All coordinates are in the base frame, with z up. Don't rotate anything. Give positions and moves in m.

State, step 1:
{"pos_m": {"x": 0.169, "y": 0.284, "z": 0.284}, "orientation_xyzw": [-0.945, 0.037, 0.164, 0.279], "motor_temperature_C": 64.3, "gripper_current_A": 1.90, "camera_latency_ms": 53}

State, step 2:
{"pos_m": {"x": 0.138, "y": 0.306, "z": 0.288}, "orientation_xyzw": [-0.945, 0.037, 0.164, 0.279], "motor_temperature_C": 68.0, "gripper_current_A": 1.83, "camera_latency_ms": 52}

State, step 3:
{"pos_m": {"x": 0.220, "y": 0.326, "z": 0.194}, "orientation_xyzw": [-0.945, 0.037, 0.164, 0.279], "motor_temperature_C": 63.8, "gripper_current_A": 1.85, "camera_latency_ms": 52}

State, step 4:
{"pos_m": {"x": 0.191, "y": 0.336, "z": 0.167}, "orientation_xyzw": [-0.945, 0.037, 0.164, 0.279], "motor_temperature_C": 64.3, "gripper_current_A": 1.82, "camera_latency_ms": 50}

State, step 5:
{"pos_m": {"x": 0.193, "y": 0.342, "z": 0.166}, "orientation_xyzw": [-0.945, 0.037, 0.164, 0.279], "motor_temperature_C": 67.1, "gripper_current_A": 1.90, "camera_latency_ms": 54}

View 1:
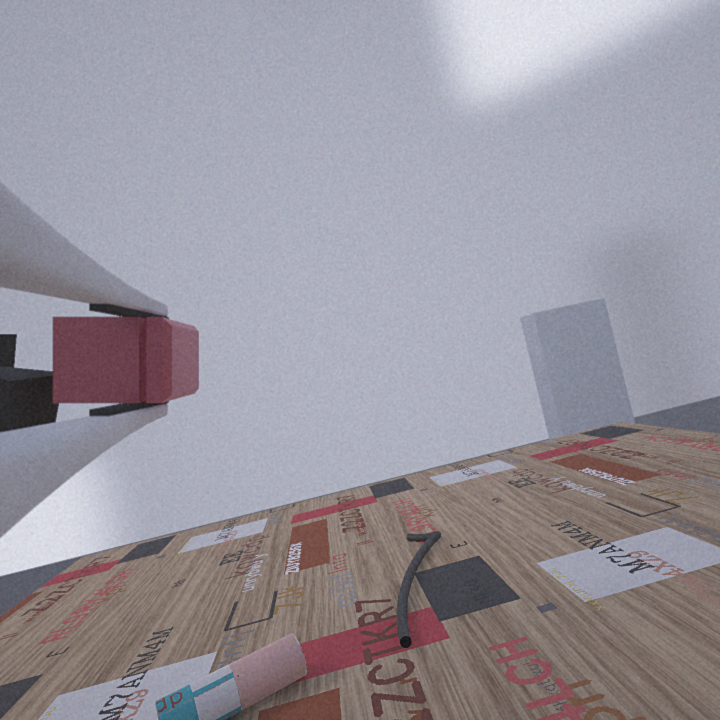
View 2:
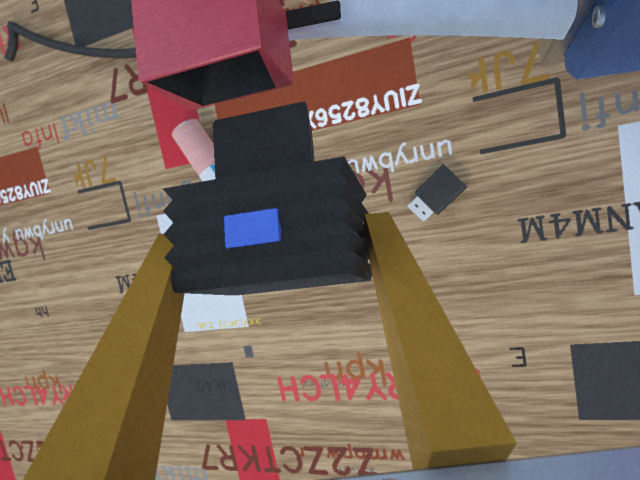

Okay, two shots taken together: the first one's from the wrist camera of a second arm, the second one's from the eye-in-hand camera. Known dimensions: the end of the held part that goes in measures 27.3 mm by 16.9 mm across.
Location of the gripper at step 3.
{"x": 0.220, "y": 0.326, "z": 0.194}
